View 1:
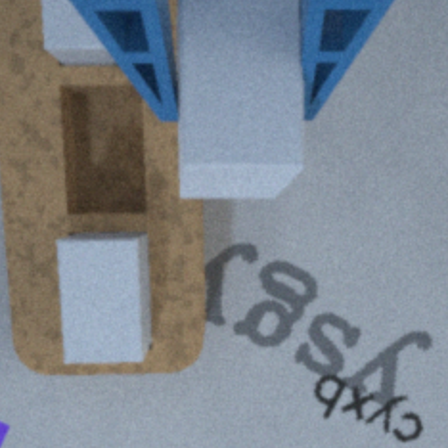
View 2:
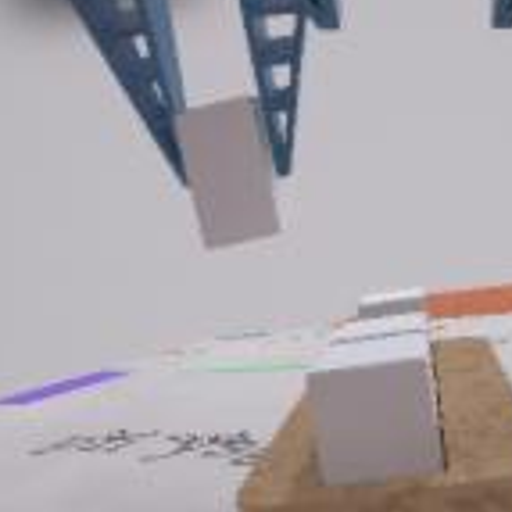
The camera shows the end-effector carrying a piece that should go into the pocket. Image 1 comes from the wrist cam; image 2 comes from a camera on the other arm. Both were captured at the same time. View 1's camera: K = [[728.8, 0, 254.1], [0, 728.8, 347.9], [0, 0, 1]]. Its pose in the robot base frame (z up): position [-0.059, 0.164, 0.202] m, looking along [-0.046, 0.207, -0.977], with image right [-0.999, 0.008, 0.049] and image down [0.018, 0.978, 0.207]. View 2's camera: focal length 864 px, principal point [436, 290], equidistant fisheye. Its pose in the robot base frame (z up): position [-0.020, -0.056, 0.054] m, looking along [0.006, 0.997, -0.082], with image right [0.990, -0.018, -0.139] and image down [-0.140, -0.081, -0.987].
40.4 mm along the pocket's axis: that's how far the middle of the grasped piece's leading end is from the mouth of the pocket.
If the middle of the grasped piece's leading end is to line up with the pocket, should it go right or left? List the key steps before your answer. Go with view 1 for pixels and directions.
Leading end at [225, 122], pocket at [104, 150]
Gap along the axis ≈ 40.4 mm
Pushed straight in, it lands at [224, 138]
Its miss has a component of 120.5 px right
Scale that way ≈ 4.11 px/mm
Offset = 120.5 / 4.11 = 29.3 mm
Answer: left

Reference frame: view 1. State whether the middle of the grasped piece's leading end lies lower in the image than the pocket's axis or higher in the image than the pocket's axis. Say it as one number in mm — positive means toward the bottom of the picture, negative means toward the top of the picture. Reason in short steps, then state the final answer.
Leading end at [225, 122], pocket at [104, 150]
Gap along the axis ≈ 40.4 mm
Pushed straight in, it lands at [224, 138]
Its miss has a component of 12.9 px toward the top of the picture
Scale that way ≈ 4.25 px/mm
Offset = 12.9 / 4.25 = 3.0 mm
Answer: -3.0

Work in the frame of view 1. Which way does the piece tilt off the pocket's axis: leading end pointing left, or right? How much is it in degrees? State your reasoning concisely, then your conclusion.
Leading end at [225, 122]
30 mm back along its center line: [241, 72]
If it were straight, that would be at [227, 103]
The difference has a component of 13.8 px right
At about 6.67 px/mm, that's 13.8 / 6.67 = 2.1 mm
Its tail end leans asin(2.1 / 30) = 4° that way, so its leading end points left
Answer: left, 4°

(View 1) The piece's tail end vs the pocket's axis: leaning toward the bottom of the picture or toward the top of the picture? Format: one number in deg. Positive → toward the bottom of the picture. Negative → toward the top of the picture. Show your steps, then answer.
Leading end at [225, 122]
30 mm back along its center line: [241, 72]
If it were straight, that would be at [227, 103]
The difference has a component of 30.7 px toward the top of the picture
At about 7.01 px/mm, that's 30.7 / 7.01 = 4.4 mm
Its tail end leans asin(4.4 / 30) = 8° that way, so its leading end points toward the bottom of the picture
Answer: -8
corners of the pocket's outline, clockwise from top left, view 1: [59, 85], [142, 85], [146, 213], [67, 214]
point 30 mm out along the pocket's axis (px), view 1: [81, 142]
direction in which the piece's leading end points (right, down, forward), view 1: [-0.12, -0.06, 0.99]
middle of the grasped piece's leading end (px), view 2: [253, 232]
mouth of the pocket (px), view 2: [397, 377]
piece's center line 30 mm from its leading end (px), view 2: [225, 111]
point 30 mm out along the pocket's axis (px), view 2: [379, 256]
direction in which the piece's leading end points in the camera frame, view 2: [0.20, 0.95, 0.23]
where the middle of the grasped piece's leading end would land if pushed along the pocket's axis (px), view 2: [279, 395]
